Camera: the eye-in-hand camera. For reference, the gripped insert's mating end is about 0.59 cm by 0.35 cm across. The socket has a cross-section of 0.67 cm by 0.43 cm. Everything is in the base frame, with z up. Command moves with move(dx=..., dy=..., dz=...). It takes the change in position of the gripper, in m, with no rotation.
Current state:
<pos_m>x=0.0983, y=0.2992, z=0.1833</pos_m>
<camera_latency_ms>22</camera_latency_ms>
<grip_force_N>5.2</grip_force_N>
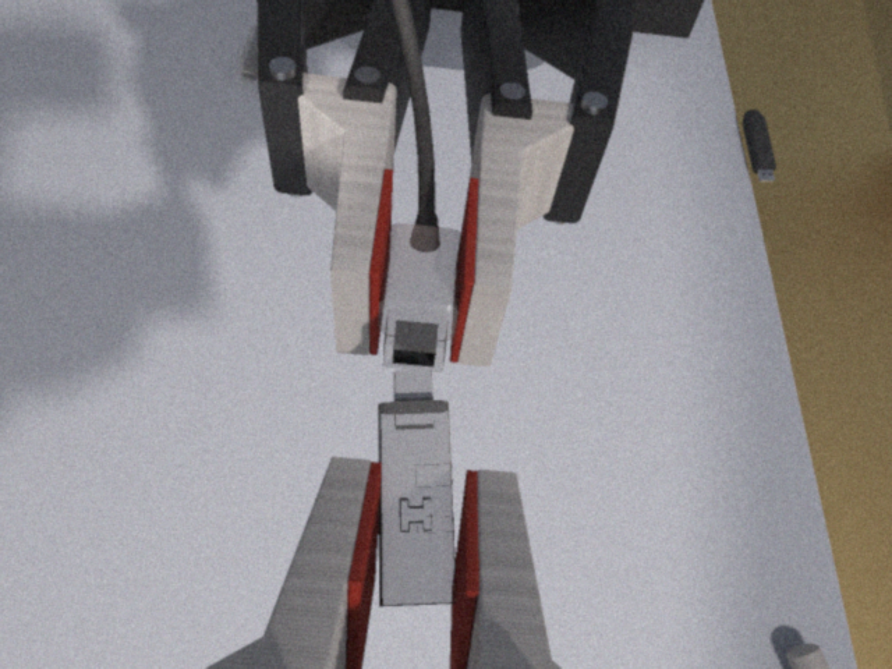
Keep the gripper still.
move(dx=0.0000, dy=0.0000, dz=0.0000)
